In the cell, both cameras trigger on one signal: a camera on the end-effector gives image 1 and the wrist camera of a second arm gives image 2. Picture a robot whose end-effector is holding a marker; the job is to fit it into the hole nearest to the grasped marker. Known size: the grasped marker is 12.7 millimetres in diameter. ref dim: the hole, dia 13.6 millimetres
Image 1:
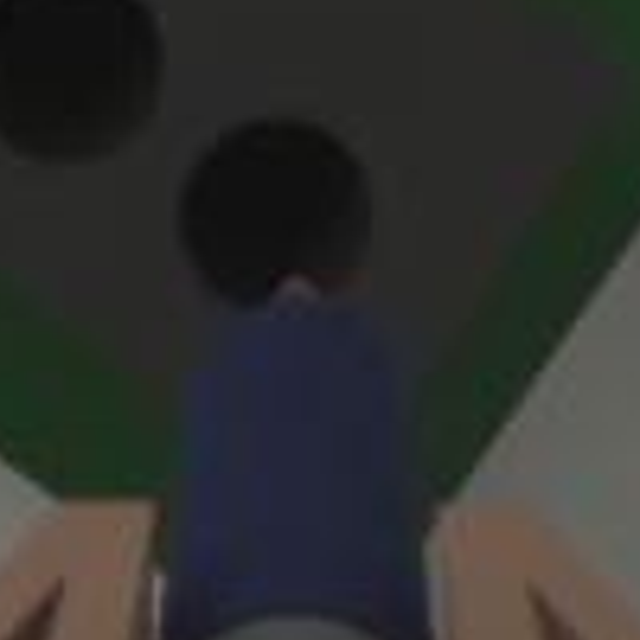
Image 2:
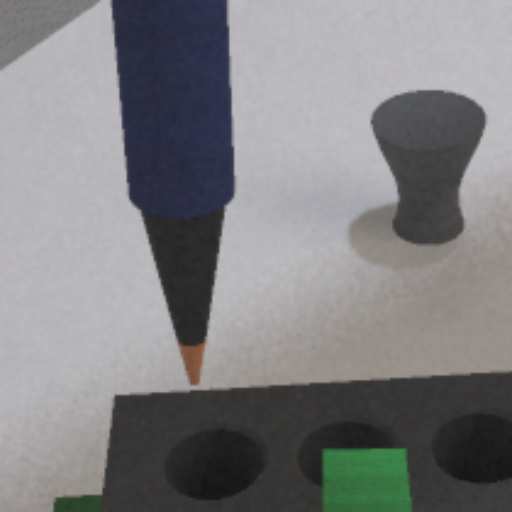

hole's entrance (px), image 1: [279, 219]
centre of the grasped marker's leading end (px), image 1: [297, 287]
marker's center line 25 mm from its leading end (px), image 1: [296, 396]
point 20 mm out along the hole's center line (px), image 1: [311, 274]
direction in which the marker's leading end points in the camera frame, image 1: [0.02, 0.00, 1.00]
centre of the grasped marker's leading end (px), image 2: [194, 382]
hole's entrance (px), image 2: [213, 460]
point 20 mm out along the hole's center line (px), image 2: [197, 348]
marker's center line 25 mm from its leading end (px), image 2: [183, 214]
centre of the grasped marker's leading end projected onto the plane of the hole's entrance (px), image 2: [204, 450]
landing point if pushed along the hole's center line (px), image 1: [278, 251]
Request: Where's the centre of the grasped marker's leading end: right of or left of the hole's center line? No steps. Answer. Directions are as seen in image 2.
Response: left
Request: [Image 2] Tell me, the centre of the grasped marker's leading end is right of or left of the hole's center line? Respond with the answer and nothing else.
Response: left
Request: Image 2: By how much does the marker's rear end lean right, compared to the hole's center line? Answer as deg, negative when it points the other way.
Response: 4
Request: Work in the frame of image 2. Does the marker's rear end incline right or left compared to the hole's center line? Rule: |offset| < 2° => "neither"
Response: right
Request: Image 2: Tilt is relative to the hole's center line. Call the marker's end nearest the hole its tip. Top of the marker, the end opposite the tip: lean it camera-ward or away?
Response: Camera-ward
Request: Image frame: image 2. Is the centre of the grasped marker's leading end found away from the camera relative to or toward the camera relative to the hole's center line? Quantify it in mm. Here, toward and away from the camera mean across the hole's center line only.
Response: away, 2.0 mm
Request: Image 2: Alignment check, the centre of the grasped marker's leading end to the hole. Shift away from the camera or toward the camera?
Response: toward
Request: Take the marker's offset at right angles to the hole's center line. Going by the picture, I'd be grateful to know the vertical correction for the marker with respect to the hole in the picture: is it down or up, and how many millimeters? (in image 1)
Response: Up, 2.3 mm
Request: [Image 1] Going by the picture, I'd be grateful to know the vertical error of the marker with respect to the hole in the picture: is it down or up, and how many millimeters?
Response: Down, 2.3 mm
